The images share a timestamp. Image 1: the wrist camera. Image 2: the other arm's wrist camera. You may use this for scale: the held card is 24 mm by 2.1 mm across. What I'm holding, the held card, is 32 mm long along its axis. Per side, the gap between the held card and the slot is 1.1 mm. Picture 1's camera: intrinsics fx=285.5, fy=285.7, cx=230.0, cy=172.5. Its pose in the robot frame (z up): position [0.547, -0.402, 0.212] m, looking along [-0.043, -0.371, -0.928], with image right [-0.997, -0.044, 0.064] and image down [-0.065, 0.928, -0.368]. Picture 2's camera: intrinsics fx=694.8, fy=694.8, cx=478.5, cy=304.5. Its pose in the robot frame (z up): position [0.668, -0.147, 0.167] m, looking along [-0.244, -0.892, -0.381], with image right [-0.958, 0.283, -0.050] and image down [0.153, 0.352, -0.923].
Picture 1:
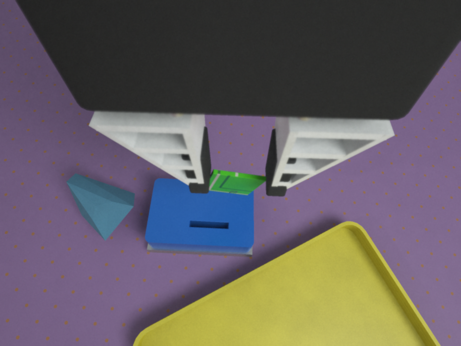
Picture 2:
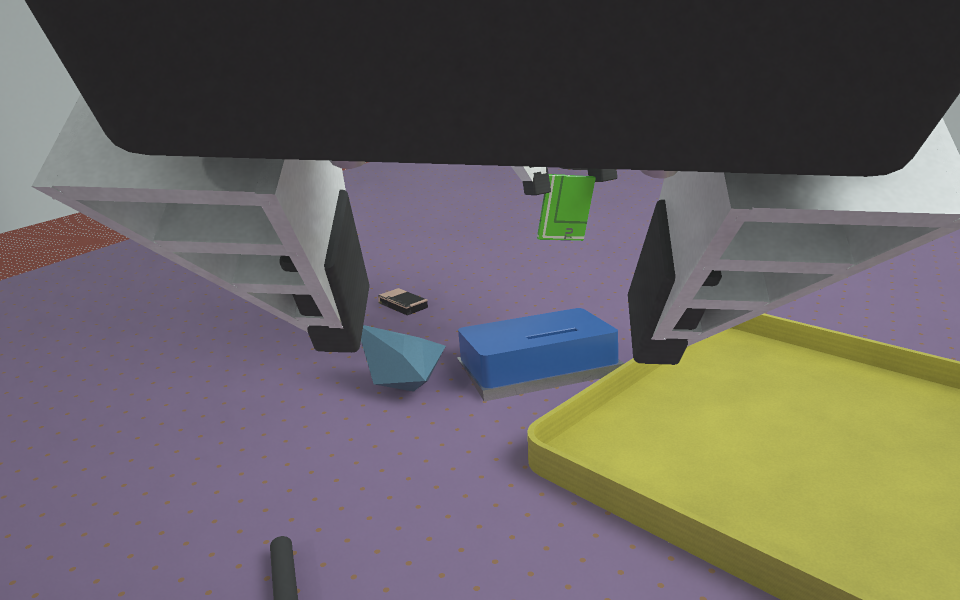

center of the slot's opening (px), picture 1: (209, 224)
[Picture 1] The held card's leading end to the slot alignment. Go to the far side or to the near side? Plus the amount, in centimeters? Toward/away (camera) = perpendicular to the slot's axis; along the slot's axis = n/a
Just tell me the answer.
near side, 0.51 cm
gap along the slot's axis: 4.55 cm
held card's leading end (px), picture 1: (225, 190)
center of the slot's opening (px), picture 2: (552, 333)
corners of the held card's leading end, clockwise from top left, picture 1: (204, 186), (247, 191), (247, 195), (203, 190)
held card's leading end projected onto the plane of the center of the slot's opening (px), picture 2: (564, 327)
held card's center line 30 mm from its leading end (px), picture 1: (239, 176)
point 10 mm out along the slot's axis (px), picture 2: (551, 314)
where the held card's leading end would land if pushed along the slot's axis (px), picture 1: (222, 218)
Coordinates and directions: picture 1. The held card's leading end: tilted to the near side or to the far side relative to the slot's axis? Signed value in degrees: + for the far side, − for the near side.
10.8
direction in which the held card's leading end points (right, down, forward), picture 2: [-0.12, 0.90, 0.41]
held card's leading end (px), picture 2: (560, 239)
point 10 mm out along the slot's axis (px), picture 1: (209, 219)
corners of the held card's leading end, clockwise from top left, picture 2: (536, 238), (581, 239), (583, 240), (538, 239)
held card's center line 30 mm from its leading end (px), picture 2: (571, 179)
